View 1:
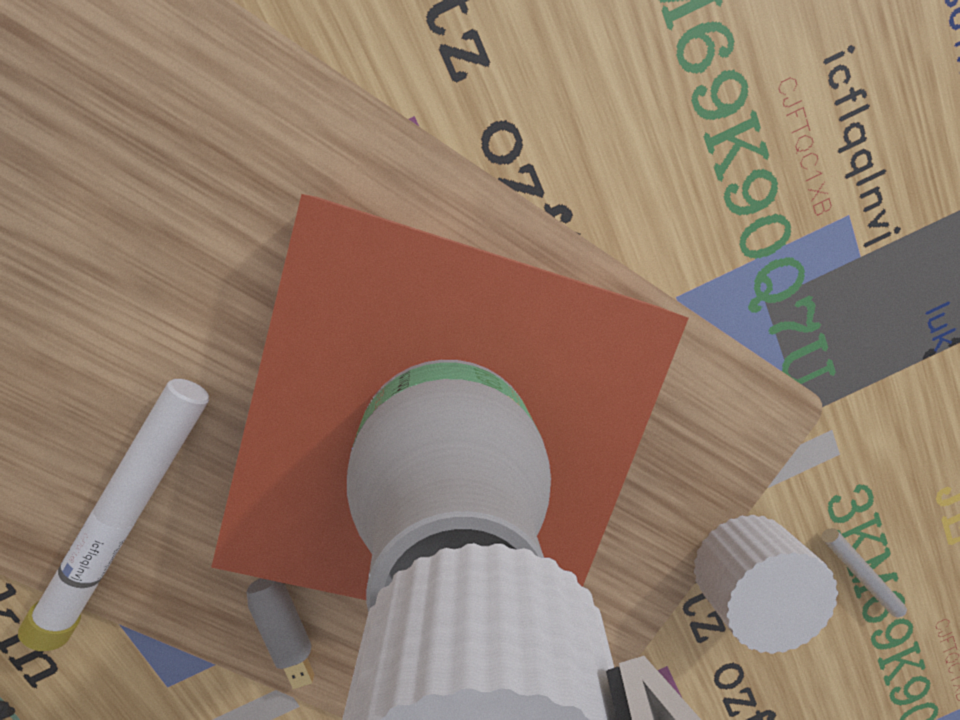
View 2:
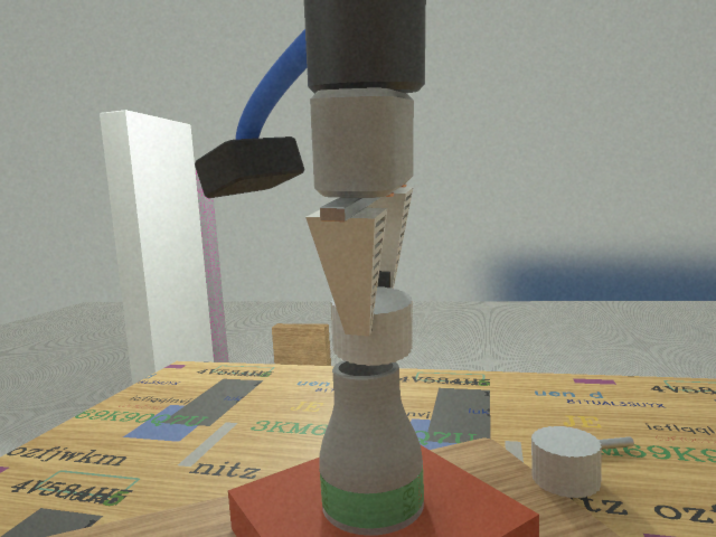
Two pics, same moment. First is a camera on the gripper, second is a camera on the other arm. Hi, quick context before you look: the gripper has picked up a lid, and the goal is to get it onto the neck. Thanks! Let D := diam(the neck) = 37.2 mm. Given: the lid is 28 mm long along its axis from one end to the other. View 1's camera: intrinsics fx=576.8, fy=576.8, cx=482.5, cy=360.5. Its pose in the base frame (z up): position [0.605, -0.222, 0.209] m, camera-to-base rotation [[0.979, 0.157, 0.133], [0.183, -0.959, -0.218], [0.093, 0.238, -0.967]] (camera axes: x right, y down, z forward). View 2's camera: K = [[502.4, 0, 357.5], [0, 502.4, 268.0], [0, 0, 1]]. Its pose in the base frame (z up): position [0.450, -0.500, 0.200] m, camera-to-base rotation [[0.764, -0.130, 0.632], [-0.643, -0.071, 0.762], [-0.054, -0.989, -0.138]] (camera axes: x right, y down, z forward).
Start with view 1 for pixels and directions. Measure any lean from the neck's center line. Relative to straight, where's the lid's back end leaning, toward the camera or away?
It's leaning away from the camera.
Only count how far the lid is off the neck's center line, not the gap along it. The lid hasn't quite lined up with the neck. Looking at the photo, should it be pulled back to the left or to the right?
It should be pulled back to the left.
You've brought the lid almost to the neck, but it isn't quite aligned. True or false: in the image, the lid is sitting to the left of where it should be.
False
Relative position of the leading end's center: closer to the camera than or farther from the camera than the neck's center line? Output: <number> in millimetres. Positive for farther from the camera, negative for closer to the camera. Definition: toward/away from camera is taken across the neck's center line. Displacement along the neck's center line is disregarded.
+2.6
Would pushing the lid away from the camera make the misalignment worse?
Yes
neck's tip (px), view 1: [459, 597]
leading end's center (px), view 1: [484, 641]
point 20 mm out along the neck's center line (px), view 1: [466, 672]
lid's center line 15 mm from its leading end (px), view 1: [484, 716]
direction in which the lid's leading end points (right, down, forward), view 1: [0.00, -0.35, 0.94]
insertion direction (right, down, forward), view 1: [-0.09, -0.24, 0.97]
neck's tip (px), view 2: [365, 366]
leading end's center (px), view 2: [372, 347]
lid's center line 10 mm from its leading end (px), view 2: [371, 330]
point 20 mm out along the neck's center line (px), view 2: [363, 331]
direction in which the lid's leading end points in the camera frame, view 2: [0.02, 0.96, 0.28]
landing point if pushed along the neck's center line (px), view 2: [373, 365]
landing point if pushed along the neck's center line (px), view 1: [479, 605]
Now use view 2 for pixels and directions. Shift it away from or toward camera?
Toward
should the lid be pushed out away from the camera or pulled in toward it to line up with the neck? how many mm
pulled in toward the camera, 1.7 mm
